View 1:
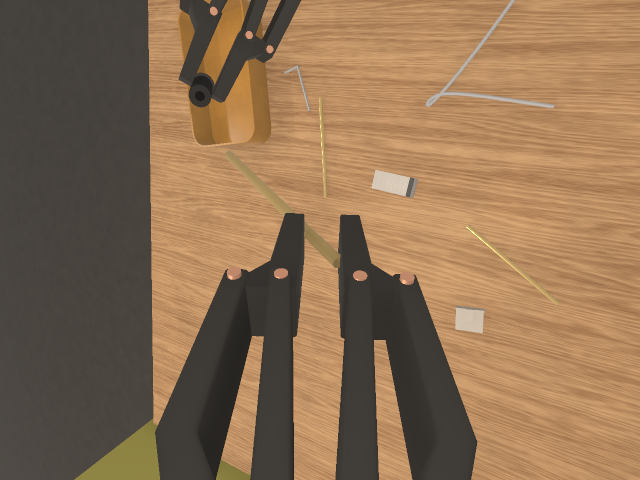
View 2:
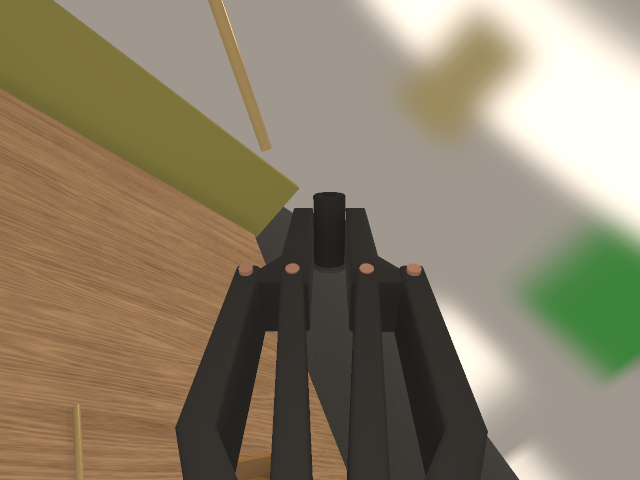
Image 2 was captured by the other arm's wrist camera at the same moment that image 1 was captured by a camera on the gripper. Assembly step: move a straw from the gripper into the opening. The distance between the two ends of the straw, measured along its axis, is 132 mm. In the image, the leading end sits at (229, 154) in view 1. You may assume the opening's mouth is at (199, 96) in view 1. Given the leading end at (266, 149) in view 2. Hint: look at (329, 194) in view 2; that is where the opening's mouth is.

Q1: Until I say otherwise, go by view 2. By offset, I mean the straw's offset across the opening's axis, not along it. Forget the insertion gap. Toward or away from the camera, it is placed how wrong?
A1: Too far away from the camera
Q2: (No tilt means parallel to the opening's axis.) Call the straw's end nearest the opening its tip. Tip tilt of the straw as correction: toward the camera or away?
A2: As correction, the tip should be tilted 9° toward the camera.
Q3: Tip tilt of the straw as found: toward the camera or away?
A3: As found, the tip is tilted 9° away from the camera.
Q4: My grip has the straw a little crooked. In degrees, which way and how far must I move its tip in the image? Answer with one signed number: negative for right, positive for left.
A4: 16°
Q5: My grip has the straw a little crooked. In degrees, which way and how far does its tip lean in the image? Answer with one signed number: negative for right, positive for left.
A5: -16°
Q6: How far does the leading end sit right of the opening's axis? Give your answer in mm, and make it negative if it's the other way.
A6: -27.4
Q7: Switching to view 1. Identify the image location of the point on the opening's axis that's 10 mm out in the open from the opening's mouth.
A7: (199, 100)
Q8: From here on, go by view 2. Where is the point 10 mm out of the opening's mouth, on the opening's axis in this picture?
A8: (329, 170)
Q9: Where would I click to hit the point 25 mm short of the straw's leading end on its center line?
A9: (247, 94)
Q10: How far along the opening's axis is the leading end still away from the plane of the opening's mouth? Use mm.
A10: 17.8 mm
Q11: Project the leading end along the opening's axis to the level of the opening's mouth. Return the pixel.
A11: (268, 187)
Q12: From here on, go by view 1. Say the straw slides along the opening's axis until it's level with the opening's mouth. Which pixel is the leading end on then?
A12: (228, 145)
